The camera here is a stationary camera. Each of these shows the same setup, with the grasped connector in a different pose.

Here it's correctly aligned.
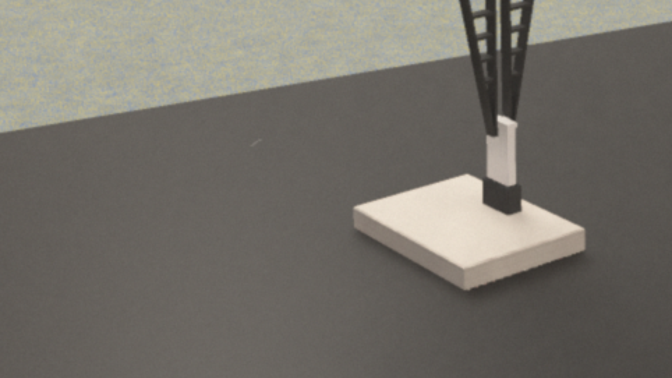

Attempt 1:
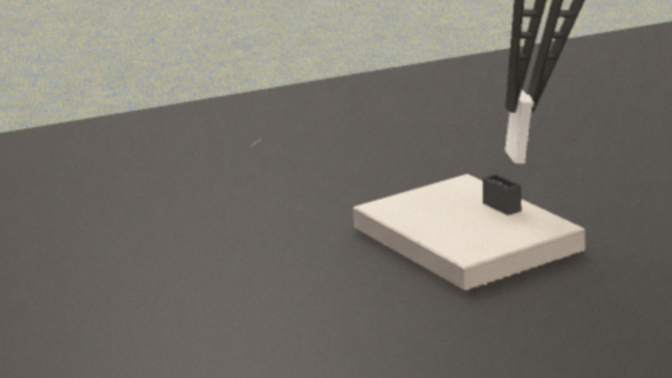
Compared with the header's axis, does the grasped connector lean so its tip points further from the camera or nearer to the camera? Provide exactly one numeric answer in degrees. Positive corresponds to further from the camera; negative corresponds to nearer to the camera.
0.6
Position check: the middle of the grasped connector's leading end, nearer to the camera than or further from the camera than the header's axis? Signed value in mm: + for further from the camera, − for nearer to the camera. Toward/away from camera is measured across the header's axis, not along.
4.8
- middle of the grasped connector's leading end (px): (514, 157)
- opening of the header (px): (501, 181)
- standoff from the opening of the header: 9.3 mm
